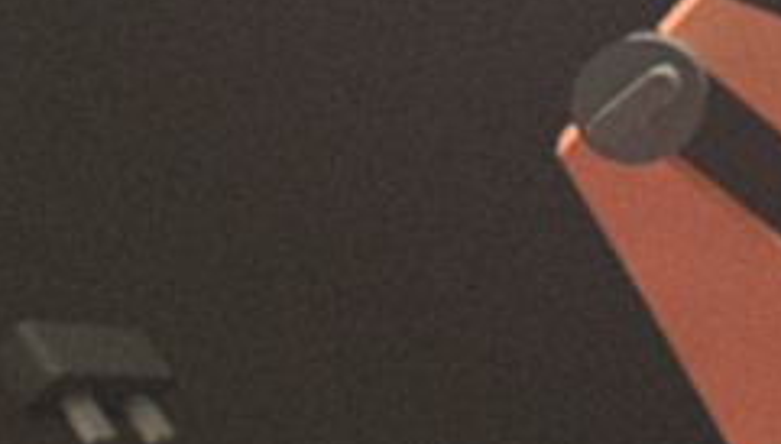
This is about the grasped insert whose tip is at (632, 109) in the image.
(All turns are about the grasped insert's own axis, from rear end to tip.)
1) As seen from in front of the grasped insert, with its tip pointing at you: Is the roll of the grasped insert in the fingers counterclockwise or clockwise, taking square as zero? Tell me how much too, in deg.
clockwise, 10 degrees

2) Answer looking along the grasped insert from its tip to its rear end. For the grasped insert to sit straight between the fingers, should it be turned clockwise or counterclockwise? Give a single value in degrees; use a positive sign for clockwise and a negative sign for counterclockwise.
-10

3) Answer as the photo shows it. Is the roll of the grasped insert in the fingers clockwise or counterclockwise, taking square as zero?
clockwise
